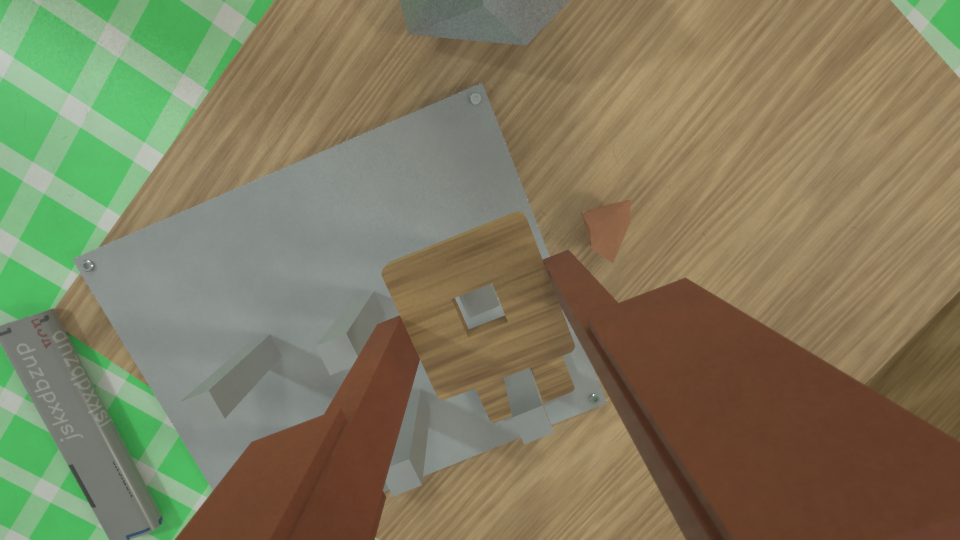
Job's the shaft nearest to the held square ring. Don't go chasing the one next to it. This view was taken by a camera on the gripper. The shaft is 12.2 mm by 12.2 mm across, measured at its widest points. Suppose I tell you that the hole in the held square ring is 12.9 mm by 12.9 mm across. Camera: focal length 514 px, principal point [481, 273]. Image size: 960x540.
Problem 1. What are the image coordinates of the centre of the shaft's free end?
[477, 296]
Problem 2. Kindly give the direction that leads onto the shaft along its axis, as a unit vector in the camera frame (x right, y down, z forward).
[-0.05, -0.21, 0.98]
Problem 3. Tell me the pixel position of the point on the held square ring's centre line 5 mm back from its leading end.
[479, 308]
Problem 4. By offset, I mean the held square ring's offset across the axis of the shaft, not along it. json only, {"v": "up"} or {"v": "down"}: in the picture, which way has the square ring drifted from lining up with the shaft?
{"v": "up"}
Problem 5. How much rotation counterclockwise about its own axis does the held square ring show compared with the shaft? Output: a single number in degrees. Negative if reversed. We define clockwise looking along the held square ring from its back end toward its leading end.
-1
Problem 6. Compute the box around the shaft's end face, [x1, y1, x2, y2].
[455, 275, 499, 318]
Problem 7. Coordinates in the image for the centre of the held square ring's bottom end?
[479, 303]
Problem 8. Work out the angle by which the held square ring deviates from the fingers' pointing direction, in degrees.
0 deg
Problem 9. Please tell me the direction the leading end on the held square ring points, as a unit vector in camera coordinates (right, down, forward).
[-0.01, -0.23, 0.97]
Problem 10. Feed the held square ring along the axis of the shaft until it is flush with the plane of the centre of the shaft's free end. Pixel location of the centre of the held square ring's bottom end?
[477, 285]
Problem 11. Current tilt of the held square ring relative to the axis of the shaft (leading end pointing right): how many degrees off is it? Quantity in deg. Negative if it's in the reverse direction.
2
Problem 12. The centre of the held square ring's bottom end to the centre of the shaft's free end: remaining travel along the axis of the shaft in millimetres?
Unclear from nearly end-on: probably 14 to 34 mm. A side view would help.
